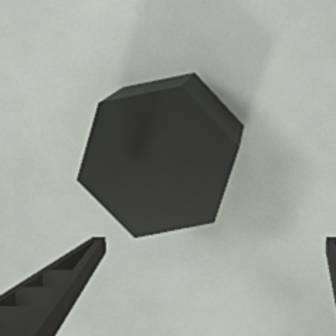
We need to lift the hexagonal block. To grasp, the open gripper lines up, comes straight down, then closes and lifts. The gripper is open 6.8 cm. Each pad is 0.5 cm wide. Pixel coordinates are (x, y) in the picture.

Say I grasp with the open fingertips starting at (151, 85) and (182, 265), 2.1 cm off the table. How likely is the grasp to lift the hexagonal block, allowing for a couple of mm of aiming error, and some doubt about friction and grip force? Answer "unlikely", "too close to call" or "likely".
too close to call
